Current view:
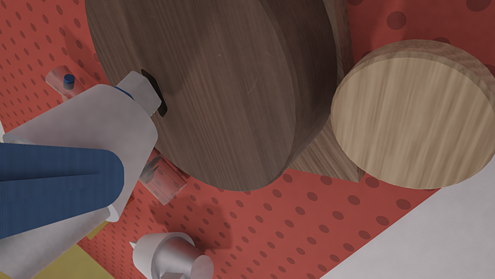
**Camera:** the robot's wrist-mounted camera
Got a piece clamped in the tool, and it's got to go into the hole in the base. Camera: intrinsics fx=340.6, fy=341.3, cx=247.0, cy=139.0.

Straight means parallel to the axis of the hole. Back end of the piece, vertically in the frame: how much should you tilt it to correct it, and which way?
14.7°, up

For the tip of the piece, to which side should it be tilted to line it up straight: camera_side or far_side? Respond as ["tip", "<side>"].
["tip", "camera_side"]

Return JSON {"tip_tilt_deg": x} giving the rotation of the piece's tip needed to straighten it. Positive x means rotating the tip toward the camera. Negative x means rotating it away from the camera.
{"tip_tilt_deg": 2.5}

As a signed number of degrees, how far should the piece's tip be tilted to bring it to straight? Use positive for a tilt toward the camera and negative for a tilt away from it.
+2.5°

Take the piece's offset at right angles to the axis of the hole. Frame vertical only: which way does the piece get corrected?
Toward the bottom

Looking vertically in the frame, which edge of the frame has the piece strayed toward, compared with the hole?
The top edge

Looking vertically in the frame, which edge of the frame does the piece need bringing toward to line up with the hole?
The bottom edge

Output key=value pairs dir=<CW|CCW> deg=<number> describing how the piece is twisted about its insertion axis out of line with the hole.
dir=CW deg=4.1

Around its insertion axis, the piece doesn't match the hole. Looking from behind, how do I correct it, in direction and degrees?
Counter-clockwise by 4.1°
